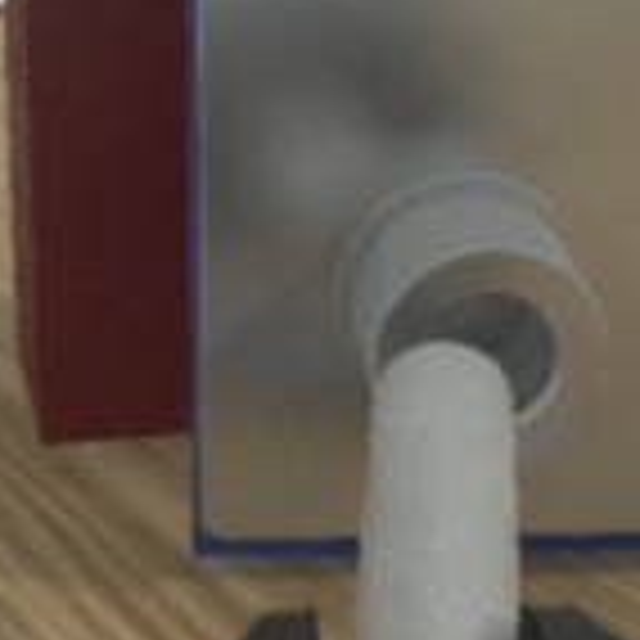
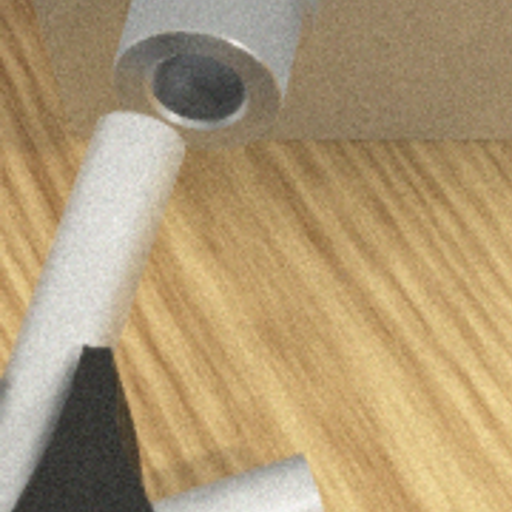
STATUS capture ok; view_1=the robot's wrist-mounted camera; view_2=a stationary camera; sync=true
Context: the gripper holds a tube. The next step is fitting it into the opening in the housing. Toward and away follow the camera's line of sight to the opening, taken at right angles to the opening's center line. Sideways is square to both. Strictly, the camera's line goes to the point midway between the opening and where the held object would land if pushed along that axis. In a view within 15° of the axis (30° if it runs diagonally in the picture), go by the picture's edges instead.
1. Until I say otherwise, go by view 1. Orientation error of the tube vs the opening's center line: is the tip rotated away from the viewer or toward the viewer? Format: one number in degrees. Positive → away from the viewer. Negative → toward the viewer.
-6

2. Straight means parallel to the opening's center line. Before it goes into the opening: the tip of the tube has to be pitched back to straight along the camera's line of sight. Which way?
Away from the lens

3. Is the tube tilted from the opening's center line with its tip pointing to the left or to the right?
Right

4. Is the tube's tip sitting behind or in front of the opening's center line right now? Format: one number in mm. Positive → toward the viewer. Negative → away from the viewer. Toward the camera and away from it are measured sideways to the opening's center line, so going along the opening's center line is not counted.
3

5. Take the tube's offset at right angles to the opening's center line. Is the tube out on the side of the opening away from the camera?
No
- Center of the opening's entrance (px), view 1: (491,364)
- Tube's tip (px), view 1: (442,402)
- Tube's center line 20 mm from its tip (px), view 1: (439,522)
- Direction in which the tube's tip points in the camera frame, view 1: [0.14, -0.49, 0.86]
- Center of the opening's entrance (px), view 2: (196,92)
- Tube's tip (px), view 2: (140,139)
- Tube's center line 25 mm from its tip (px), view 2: (90,278)
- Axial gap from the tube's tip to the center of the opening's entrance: 10 mm
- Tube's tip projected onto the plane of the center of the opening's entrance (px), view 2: (153,91)
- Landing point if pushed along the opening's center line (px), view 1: (429,363)

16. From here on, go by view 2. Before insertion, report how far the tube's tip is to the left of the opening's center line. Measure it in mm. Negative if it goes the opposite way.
6

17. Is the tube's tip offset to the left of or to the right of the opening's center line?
Left
